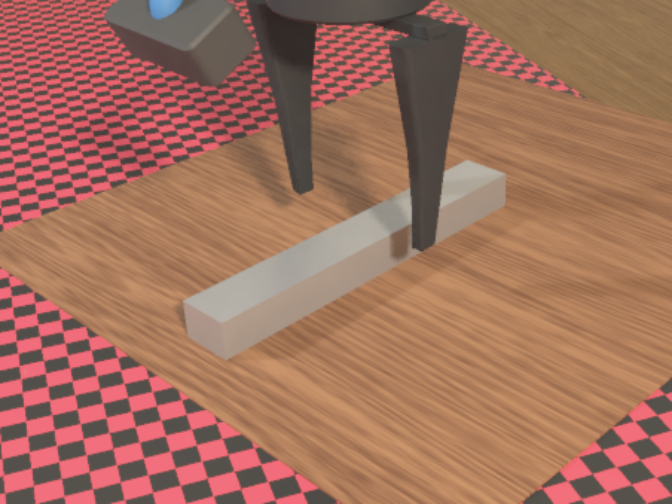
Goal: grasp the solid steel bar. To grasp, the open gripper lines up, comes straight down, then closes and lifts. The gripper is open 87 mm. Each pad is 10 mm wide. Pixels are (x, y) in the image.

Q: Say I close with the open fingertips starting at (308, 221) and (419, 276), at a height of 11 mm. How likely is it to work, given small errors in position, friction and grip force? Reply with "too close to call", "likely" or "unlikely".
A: likely
